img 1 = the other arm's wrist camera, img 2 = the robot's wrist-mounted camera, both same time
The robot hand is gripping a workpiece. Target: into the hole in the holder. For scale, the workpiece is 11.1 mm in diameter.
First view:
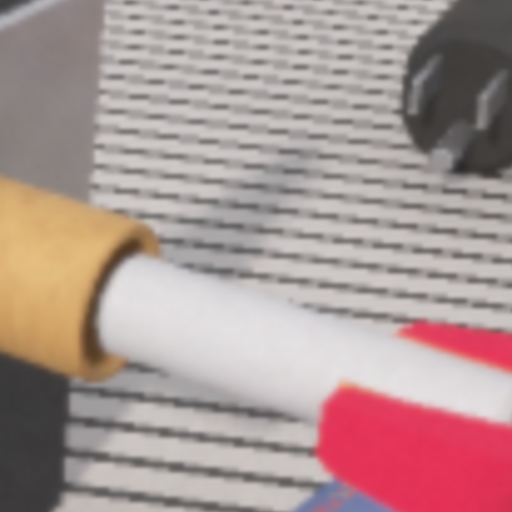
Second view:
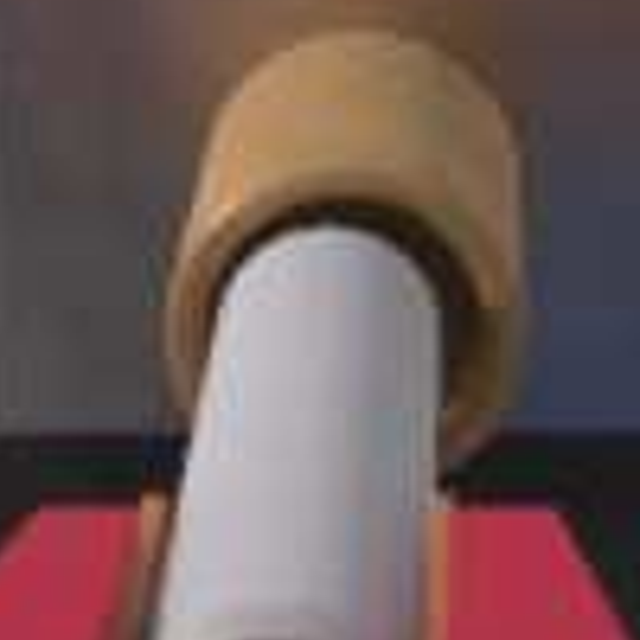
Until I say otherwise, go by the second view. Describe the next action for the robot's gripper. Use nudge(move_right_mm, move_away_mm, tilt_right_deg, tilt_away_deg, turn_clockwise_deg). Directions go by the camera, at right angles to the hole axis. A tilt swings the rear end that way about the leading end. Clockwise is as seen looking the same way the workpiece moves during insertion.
nudge(0.8, 0.5, 0, 0, 0)
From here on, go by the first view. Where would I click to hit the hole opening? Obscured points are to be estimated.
(121, 303)
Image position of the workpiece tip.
(119, 301)
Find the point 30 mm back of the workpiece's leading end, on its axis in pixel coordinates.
(372, 386)
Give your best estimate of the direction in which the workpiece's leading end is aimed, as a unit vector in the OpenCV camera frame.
[-0.87, -0.26, 0.42]
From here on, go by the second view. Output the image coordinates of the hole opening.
(344, 336)
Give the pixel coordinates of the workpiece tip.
(330, 326)
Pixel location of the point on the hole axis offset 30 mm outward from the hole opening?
(316, 585)
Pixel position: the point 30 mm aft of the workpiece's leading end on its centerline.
(298, 574)
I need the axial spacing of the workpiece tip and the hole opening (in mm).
0.2 mm
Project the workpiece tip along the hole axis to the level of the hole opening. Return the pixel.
(330, 325)
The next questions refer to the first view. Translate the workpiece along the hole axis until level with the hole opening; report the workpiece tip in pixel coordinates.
(118, 301)
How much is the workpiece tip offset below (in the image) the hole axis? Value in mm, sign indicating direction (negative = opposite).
-0.2
